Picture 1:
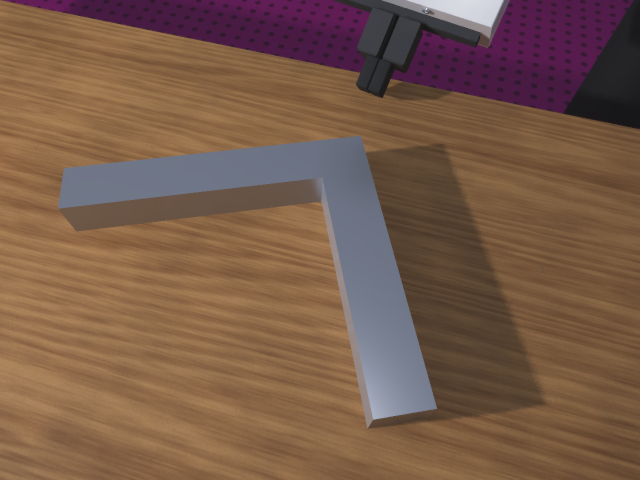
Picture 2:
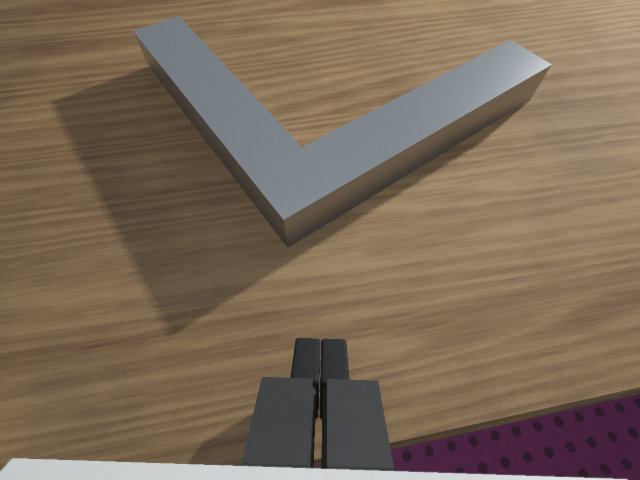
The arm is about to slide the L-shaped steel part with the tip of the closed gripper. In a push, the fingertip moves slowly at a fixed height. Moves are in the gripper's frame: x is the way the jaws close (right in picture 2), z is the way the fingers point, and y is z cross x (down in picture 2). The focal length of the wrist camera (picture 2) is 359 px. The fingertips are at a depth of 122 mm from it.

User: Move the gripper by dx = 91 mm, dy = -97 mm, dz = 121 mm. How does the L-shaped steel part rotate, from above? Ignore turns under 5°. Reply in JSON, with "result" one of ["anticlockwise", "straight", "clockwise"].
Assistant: {"result": "anticlockwise"}

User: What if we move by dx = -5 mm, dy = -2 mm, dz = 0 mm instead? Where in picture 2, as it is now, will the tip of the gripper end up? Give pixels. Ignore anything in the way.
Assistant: (305, 348)

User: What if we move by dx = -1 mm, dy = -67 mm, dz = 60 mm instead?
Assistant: (323, 134)

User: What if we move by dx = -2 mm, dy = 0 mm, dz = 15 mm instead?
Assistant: (315, 329)
